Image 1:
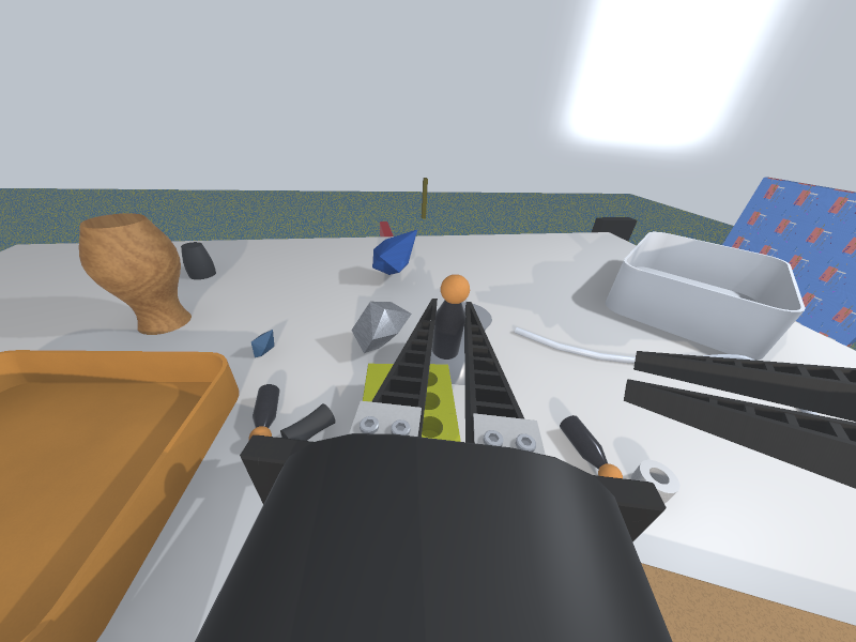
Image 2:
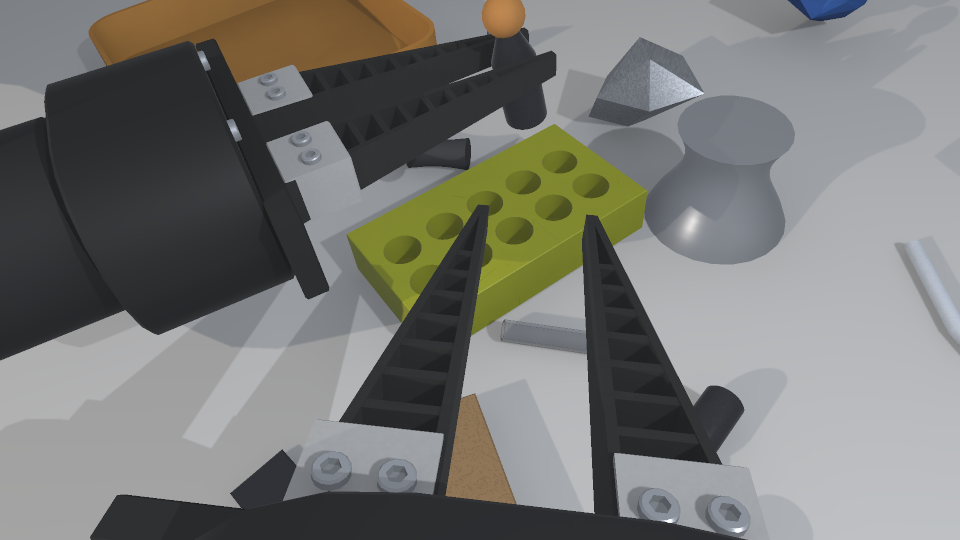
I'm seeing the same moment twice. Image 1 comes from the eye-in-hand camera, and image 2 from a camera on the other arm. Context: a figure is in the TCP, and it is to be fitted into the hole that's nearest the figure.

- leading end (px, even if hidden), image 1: [445, 349]
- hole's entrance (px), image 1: [430, 426]
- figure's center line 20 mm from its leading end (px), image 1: [450, 320]
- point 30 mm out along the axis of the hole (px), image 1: [434, 389]
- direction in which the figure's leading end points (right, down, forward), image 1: [-0.06, 0.71, 0.70]
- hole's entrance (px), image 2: [514, 230]
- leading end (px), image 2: [526, 115]
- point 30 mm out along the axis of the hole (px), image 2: [510, 170]
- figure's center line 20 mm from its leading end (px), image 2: [515, 65]
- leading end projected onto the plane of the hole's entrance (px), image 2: [530, 230]
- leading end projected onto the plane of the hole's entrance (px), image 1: [437, 420]
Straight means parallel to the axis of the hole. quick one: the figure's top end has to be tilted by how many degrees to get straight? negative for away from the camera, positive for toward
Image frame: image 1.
-10°
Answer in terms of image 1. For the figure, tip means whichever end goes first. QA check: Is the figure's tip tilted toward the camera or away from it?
The tip is tilted 10° away from the camera.
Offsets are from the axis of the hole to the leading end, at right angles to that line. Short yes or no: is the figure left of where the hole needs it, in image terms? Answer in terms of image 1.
No
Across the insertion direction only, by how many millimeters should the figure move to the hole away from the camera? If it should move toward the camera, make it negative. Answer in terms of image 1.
-5.2 mm
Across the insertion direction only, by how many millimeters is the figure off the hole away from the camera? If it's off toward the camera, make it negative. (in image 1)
+5.2 mm
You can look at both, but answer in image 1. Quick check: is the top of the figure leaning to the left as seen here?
No.
